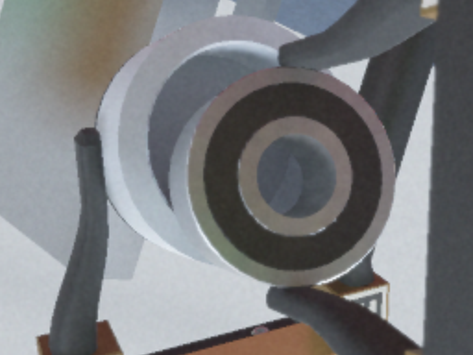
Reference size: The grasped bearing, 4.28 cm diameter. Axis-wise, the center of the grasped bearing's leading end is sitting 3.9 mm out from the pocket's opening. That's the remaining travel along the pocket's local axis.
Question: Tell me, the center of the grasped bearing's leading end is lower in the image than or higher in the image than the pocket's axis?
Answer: lower
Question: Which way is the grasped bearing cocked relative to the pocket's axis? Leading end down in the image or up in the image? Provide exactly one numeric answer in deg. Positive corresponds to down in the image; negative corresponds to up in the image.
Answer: 4
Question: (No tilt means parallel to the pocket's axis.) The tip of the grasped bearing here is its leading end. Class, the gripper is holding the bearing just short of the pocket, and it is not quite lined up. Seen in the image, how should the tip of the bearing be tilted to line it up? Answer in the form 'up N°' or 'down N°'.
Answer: up 4°
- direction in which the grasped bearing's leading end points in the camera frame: [-0.37, 0.07, 0.93]
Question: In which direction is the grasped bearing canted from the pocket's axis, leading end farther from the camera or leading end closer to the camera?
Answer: farther
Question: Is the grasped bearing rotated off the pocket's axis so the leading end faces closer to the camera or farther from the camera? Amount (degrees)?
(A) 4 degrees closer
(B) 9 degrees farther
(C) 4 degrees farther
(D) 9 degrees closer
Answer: B
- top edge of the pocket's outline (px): (245, 44)
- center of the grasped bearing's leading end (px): (267, 180)
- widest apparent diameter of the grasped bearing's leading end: 195 px
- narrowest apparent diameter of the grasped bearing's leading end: 186 px
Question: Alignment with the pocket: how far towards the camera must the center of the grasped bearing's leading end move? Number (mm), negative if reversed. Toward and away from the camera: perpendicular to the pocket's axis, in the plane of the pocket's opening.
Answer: 4
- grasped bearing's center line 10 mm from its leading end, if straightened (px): (289, 181)
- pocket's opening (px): (245, 141)
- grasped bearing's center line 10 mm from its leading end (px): (281, 178)
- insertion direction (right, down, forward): [-0.51, -0.01, 0.86]
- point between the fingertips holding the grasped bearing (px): (289, 176)
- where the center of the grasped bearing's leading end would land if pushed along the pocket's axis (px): (260, 180)
